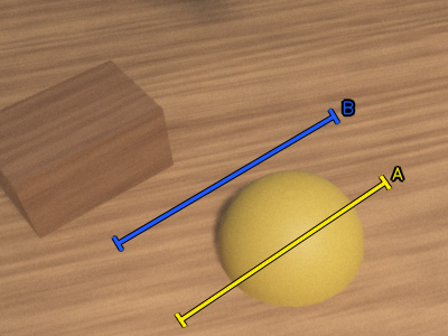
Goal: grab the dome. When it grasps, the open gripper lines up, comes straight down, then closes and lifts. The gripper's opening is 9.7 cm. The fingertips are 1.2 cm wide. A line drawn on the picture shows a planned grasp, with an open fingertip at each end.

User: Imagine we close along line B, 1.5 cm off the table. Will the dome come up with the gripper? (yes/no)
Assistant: no
